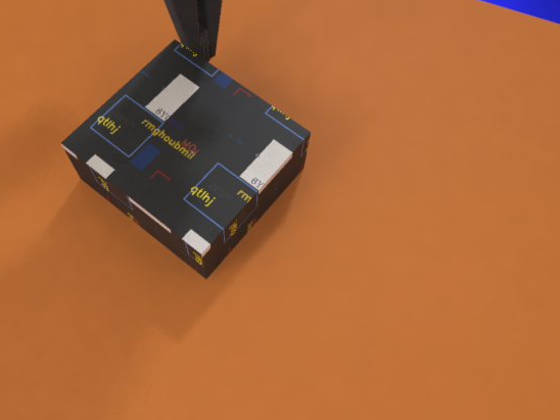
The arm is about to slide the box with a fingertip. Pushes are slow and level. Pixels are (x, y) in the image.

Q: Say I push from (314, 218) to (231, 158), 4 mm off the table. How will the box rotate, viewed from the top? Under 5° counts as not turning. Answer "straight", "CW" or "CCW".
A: CCW
